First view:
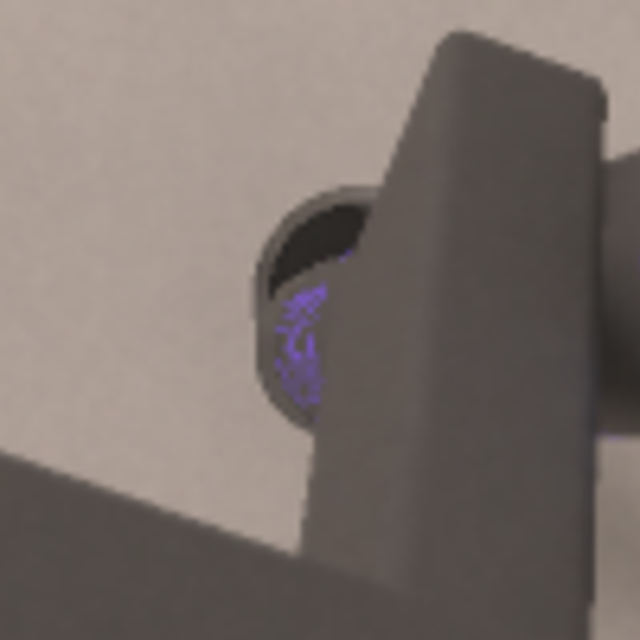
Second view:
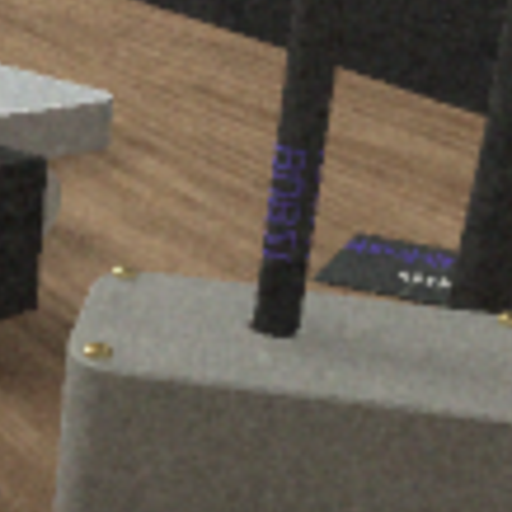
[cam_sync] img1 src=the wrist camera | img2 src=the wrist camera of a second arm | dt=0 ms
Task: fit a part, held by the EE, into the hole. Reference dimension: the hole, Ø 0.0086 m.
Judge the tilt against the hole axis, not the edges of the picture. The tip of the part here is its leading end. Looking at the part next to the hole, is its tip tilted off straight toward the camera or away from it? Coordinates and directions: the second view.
Its tip is tilted off toward the camera.
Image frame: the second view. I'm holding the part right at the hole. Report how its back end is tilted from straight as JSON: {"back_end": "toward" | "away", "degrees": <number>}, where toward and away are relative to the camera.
{"back_end": "away", "degrees": 3}
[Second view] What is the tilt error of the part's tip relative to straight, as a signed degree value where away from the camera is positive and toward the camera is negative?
-3°
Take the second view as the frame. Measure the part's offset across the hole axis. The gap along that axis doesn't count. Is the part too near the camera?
Yes
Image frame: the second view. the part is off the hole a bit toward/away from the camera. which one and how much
toward, 3 mm
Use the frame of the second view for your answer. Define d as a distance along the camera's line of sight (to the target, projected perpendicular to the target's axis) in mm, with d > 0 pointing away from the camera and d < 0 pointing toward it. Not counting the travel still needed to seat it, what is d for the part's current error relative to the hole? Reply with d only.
-3
